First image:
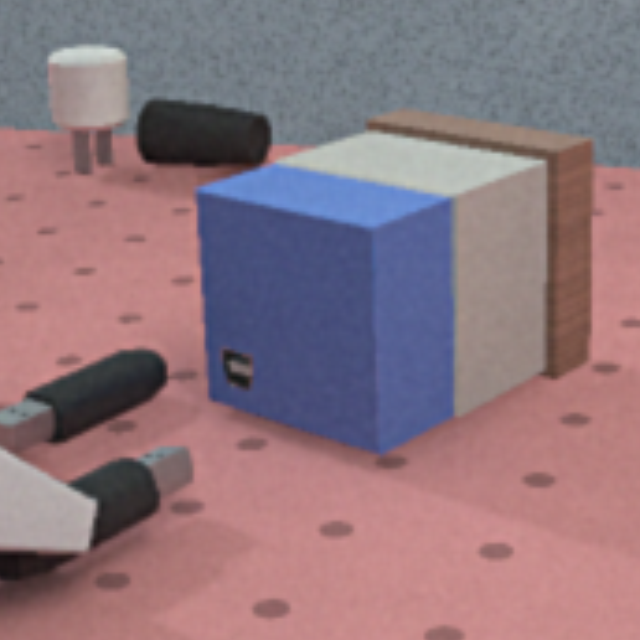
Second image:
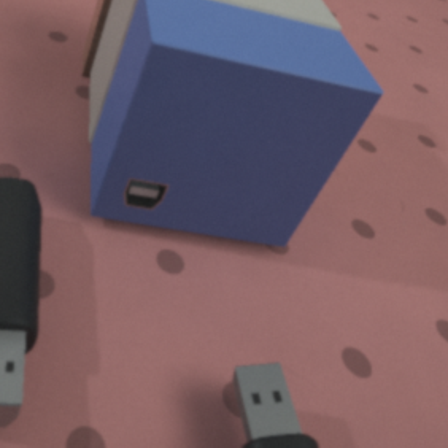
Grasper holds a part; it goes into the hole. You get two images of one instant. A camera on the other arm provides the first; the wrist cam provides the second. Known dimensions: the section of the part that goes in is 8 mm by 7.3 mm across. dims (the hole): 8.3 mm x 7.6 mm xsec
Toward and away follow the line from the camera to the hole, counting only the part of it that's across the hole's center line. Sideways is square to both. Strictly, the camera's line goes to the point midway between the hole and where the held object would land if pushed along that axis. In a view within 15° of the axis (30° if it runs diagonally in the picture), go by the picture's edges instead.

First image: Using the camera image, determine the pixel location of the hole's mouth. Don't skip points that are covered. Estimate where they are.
(237, 369)
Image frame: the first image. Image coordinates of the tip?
(179, 463)
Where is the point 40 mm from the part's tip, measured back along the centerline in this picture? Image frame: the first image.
(25, 543)
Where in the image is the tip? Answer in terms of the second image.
(254, 374)
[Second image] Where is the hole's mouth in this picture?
(144, 194)
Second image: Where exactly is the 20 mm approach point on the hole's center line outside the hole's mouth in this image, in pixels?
(151, 271)
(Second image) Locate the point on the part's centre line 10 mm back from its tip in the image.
(271, 436)
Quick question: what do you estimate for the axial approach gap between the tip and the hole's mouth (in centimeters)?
3.6 cm
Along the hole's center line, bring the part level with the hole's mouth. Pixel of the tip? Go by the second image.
(218, 217)
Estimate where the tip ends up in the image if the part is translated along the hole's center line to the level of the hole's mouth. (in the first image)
(304, 403)
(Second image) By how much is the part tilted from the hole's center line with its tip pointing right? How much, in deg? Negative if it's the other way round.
-2
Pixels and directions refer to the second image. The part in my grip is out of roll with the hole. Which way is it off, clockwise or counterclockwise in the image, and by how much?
Counterclockwise, by 16°.
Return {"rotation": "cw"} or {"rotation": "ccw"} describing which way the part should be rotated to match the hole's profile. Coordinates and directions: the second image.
{"rotation": "cw"}
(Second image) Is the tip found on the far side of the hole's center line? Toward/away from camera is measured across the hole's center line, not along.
yes
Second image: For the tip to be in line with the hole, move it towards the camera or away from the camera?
towards
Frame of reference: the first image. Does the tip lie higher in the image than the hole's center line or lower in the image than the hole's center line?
lower
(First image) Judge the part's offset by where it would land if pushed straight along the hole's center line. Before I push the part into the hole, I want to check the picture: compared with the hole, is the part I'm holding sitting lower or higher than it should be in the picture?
lower
